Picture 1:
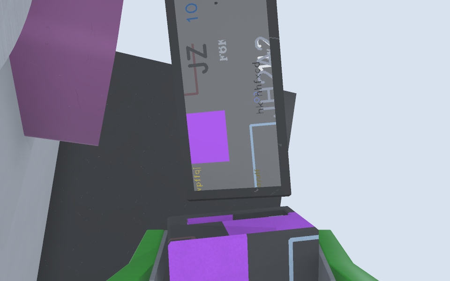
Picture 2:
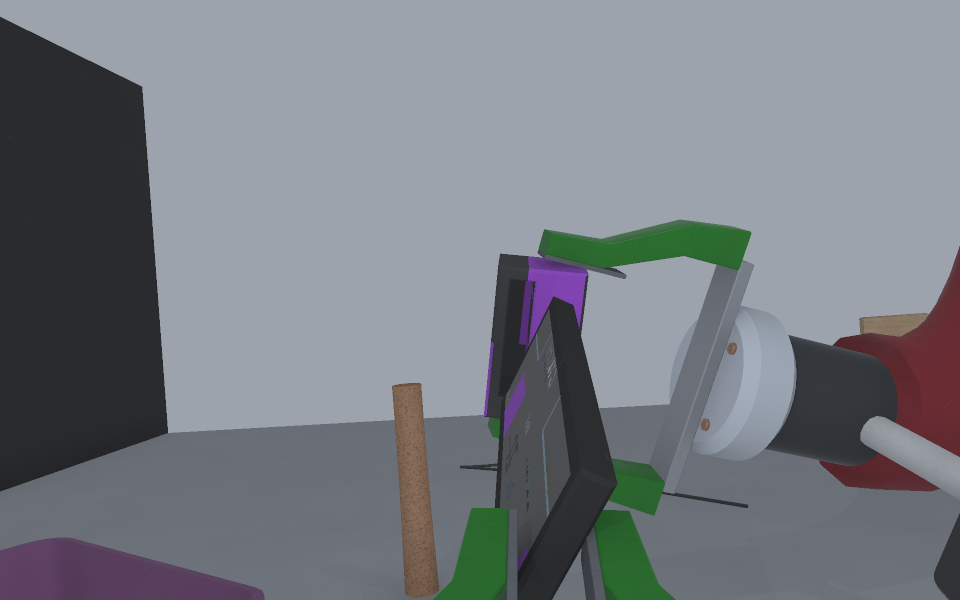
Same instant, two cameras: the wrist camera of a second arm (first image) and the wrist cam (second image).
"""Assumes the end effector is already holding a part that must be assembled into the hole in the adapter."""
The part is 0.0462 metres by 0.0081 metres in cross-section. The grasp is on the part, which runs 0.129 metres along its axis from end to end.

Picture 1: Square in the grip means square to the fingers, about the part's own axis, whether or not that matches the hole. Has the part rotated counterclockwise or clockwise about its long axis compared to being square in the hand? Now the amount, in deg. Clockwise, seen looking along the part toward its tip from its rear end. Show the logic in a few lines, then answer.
Across its tip, its midline runs from (191,199) to (288,194)
Square in the fingers, that would run from (190,205) to (283,189)
So it's rolled about 25° clockwise
Final answer: Clockwise, 25 degrees
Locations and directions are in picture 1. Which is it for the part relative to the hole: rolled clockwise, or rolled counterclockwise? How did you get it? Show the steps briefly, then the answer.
Across its tip, its midline runs from (191,199) to (288,194)
Matched to the hole, that would run from (189,204) to (285,190)
So it's rolled about 19° clockwise
Final answer: Clockwise
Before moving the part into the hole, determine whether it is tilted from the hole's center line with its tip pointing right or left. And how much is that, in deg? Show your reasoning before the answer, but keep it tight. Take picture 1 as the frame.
Tip at (238,197)
50 mm back along its center line: (228,84)
If it were straight, that would be at (234,84)
The difference has a component of 6.5 px left
At about 2.3 px/mm, that's 6.5 / 2.3 = 2.8 mm
Its rear end leans asin(2.8 / 50) = 3° that way, so its tip points right
Final answer: Right, 3 degrees
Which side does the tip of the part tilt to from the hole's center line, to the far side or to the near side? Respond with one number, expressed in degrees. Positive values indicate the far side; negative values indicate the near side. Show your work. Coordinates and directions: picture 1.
If it were straight, the part would be seen about 75° from end-on
It's seen about 75° from end-on
Its rear end leans 75 - 75 = 0°
Final answer: 0
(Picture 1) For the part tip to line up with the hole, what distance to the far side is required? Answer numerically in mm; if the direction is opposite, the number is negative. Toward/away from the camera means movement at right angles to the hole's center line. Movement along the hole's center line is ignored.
7.6
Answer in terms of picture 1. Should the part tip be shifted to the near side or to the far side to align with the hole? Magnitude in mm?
Far side, 7.6 mm
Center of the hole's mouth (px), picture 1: (238,216)
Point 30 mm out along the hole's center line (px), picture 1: (236,153)
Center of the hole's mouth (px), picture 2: (516,340)
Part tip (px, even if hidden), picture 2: (536,353)
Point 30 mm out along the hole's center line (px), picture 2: (516,364)
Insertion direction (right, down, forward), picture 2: [0.05, -0.22, 0.97]
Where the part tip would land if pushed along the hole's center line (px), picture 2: (535,345)
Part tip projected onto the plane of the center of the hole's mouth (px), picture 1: (239,221)
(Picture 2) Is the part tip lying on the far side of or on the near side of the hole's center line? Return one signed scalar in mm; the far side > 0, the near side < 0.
2.1
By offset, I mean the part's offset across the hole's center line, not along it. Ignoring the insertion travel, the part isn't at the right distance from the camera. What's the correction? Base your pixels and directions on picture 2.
Bring it closer to the camera.
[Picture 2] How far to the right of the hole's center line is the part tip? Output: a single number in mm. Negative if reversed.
7.4
